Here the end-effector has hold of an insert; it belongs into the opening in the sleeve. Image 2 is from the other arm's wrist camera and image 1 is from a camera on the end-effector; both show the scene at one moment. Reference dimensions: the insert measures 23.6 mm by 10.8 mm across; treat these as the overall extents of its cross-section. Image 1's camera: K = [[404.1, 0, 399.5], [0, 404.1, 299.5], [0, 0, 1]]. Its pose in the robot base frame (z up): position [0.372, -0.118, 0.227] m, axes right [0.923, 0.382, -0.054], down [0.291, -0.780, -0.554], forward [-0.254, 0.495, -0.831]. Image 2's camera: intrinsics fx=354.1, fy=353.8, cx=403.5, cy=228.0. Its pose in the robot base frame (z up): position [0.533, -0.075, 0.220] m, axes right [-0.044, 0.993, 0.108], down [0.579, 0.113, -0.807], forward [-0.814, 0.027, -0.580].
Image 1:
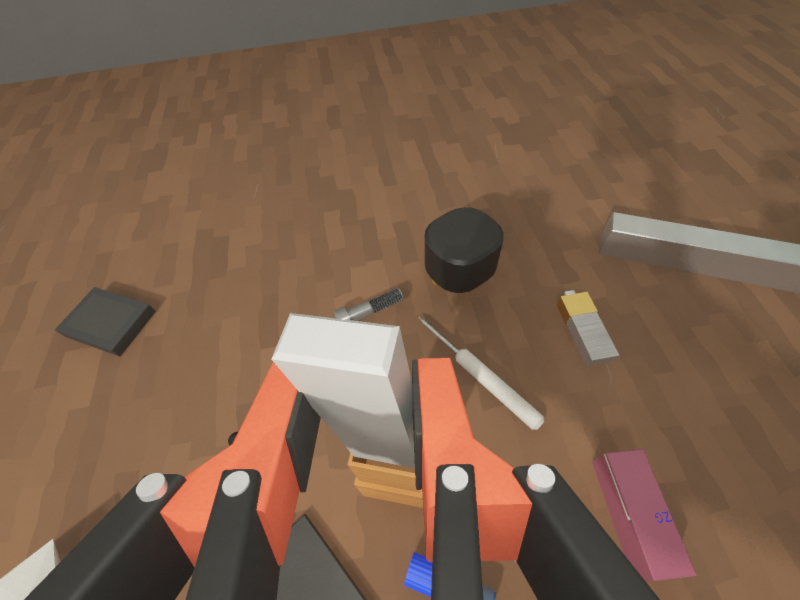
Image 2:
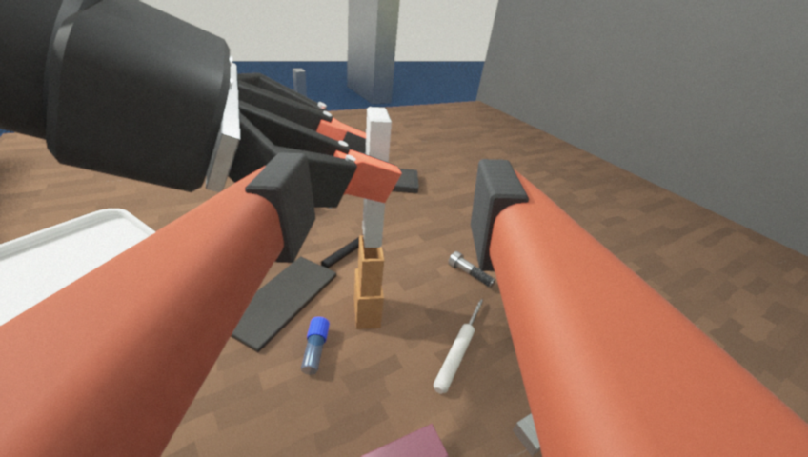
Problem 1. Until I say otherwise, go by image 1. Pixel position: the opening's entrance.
(386, 451)
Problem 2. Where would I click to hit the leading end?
(389, 447)
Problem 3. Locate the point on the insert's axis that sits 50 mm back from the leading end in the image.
(364, 398)
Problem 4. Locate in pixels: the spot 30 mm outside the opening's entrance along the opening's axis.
(378, 428)
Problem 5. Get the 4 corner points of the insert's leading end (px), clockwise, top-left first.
(364, 431), (420, 441), (416, 465), (358, 454)
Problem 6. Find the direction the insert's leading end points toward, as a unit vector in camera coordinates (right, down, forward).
[0.11, 0.56, 0.82]
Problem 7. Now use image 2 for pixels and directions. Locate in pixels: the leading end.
(371, 238)
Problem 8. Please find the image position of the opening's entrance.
(371, 247)
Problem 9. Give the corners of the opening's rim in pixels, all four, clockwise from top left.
(361, 236), (378, 236), (381, 258), (364, 259)
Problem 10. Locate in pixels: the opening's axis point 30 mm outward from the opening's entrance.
(374, 210)
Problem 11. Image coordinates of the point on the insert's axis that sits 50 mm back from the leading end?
(375, 167)
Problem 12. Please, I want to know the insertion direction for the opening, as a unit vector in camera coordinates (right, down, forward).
[-0.11, 0.81, 0.58]
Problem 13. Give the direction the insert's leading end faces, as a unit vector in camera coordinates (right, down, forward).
[-0.10, 0.84, 0.53]
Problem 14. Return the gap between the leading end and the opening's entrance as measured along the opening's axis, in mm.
10 mm
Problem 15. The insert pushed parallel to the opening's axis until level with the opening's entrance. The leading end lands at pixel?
(370, 249)
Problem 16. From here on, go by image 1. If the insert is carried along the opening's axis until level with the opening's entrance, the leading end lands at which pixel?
(391, 454)
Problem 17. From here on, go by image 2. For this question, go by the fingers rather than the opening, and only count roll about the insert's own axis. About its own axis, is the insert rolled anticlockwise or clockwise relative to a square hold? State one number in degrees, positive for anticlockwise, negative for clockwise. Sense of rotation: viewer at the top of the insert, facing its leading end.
-13
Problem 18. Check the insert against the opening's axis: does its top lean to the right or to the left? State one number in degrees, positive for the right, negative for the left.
0
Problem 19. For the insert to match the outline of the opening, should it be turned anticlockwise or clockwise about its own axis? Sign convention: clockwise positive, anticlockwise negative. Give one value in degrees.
-1
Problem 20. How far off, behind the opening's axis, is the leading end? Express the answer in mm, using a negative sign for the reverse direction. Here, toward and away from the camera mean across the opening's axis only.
-2
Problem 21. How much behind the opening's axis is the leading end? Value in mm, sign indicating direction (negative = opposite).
-2
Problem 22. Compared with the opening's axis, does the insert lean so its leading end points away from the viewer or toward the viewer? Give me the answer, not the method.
toward
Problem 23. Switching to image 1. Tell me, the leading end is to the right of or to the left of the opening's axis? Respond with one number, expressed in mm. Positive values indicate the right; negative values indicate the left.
2
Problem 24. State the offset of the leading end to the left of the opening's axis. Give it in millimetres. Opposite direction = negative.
-2
